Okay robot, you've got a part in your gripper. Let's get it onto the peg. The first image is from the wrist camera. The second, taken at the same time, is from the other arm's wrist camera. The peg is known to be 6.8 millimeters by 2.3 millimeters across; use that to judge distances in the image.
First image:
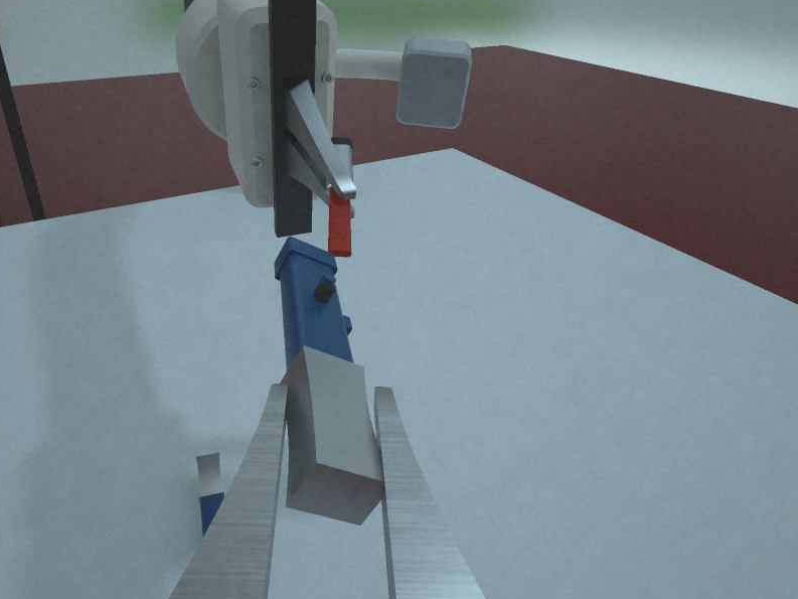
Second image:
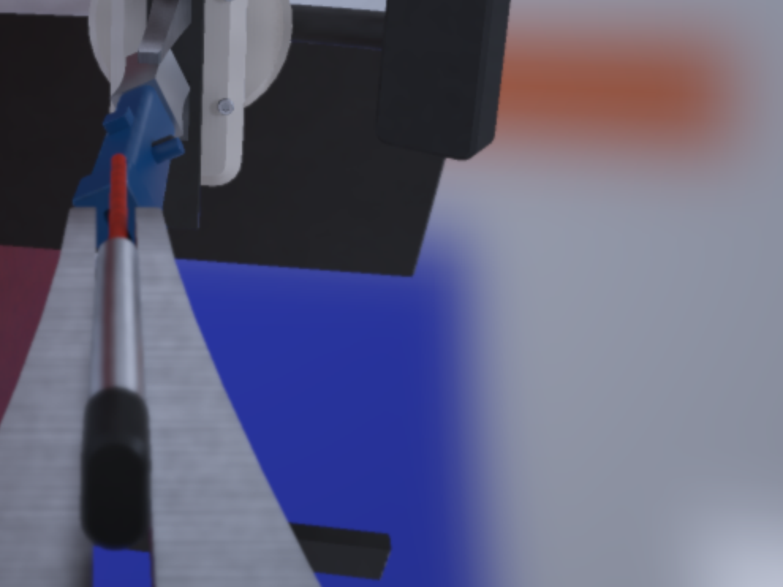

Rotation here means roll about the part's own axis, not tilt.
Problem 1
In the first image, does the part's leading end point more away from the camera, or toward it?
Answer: Away
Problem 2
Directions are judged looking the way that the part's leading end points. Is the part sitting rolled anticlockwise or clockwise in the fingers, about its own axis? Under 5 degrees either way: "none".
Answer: Clockwise
